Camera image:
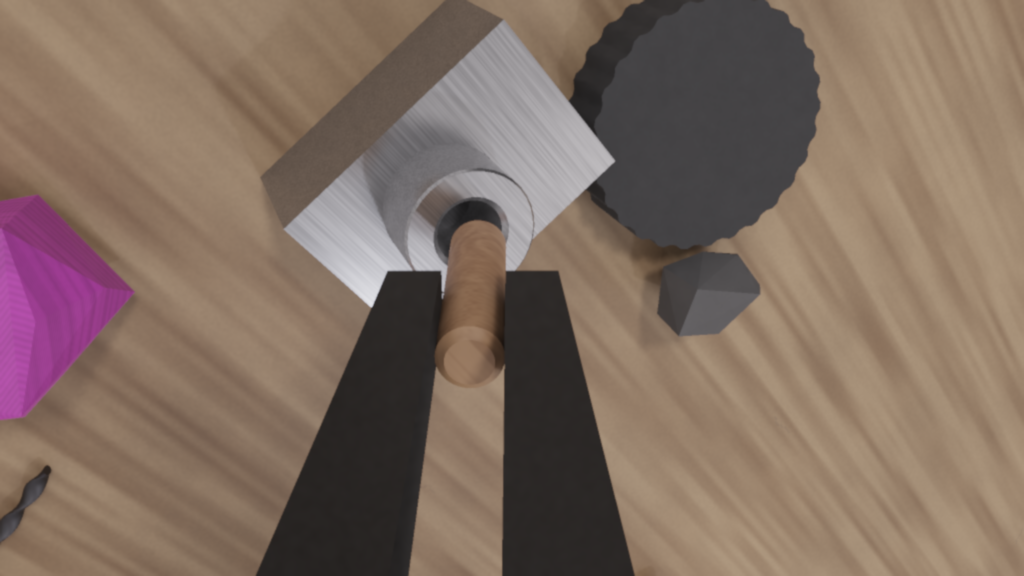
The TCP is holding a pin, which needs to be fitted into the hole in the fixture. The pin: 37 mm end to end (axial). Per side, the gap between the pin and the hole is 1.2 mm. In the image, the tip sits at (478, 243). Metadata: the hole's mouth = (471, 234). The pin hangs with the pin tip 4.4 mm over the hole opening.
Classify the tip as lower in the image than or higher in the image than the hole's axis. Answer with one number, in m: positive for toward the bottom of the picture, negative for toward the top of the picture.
0.000
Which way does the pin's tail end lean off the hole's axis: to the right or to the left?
Left
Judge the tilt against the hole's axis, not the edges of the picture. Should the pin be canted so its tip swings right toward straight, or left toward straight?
Left
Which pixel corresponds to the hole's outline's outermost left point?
(438, 239)
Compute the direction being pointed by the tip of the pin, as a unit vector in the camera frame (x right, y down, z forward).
[0.00, -0.42, 0.91]
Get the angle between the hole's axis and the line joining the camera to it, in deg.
29 degrees
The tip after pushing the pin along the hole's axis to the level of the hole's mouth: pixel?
(469, 233)
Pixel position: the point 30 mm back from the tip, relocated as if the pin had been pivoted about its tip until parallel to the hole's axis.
(556, 331)
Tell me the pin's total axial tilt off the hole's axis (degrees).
21 degrees
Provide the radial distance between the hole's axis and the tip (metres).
0.001 m
